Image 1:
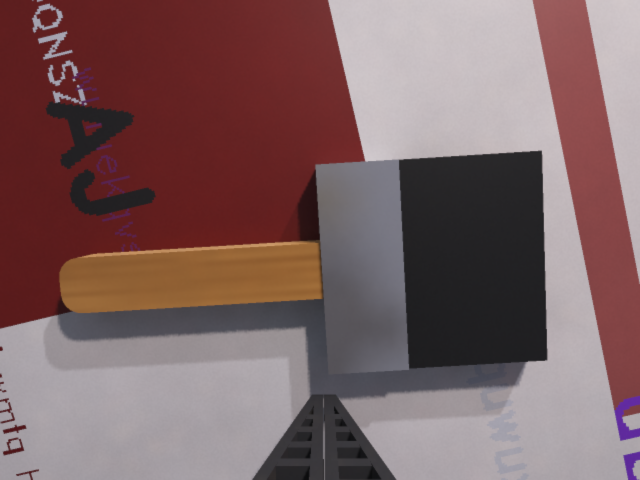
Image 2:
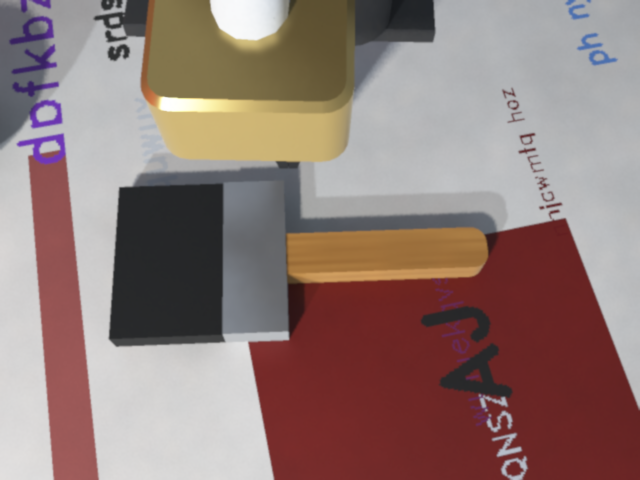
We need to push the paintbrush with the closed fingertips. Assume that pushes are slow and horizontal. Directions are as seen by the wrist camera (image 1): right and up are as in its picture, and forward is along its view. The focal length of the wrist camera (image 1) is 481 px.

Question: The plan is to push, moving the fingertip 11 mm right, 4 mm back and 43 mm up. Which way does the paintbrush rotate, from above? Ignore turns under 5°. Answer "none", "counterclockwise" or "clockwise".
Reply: none

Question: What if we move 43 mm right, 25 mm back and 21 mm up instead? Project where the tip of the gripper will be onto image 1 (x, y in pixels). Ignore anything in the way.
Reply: [475, 357]

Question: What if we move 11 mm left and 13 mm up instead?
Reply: [289, 362]

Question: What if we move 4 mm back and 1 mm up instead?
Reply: [323, 401]
